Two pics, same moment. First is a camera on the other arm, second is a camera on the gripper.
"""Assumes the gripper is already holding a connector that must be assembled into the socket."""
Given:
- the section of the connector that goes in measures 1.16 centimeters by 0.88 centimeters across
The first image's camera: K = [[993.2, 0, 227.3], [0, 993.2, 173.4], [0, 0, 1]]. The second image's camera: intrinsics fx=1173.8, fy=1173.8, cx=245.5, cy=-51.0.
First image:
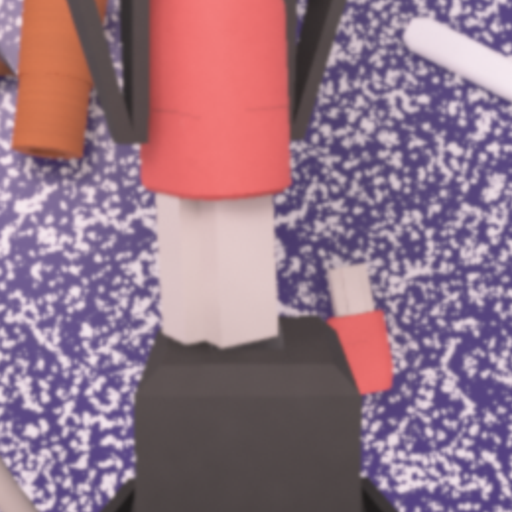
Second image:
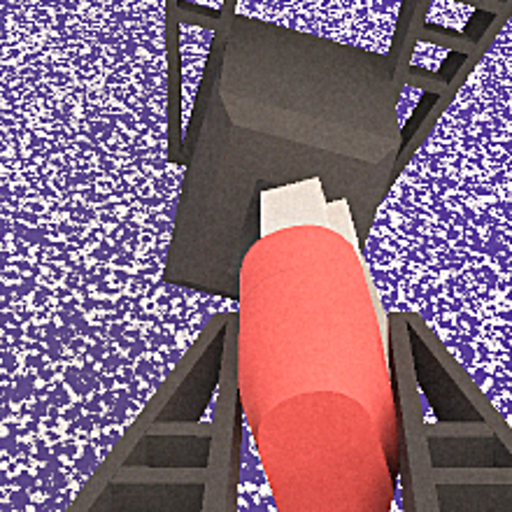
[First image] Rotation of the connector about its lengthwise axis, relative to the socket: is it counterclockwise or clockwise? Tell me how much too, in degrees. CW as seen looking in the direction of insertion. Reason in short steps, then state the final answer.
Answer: Across its leading end, its midline runs from (183, 338) to (256, 323)
Matched to the socket, that would run from (178, 332) to (263, 329)
So it's rolled about 32° counterclockwise
=> Counterclockwise, 32°
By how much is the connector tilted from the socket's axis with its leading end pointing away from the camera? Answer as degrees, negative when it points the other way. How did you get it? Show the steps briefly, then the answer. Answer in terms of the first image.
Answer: If it were straight, the connector would be seen about 76° from end-on
It's seen about 74° from end-on
Its tail end leans 76 - 74 = 2° toward the camera, so its leading end points away from the camera
=> 2
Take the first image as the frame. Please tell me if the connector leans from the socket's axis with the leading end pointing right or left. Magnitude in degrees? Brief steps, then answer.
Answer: Leading end at (220, 330)
30 mm back along its center line: (207, 40)
If it were straight, that would be at (217, 40)
The difference has a component of 9.8 px left
At about 9.89 px/mm, that's 9.8 / 9.89 = 1.0 mm
Its tail end leans asin(1.0 / 30) = 2° that way, so its leading end points right
=> Right, 2°
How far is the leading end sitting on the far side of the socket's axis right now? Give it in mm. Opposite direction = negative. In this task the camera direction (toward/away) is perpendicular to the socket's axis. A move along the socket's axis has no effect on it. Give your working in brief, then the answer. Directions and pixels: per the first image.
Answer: The first image: leading end at (220, 330), socket at (247, 334)
The second image: leading end at (303, 229), socket at (274, 234)
Let g be the gap along the axis, d the offset away from the first image's camera, and s the offset to the right in the first image
s ≈ -2.8 mm
In the first image it looks 0.4 mm out along the axis: 0.97 g + 0.24 d = 0.4
In the second image it looks -0.6 mm out along the axis: 0.5 g + 0.84 d - 0.2 s = -0.6
Solving: g = 0.9 mm, d = -1.9 mm
=> -1.9
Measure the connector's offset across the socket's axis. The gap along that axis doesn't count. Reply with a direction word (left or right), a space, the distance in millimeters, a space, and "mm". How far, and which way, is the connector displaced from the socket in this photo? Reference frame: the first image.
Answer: left 2.8 mm
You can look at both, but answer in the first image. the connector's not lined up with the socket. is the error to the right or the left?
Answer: to the left
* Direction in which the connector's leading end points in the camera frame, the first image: [0.04, 0.99, 0.13]
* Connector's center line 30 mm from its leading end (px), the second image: (319, 397)
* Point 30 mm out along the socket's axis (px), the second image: (266, 410)
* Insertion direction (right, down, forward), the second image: [0.04, -0.28, 0.96]
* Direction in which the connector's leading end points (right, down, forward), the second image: [0.00, -0.25, 0.97]
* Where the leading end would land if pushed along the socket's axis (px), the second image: (303, 225)
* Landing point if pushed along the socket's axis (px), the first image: (220, 339)
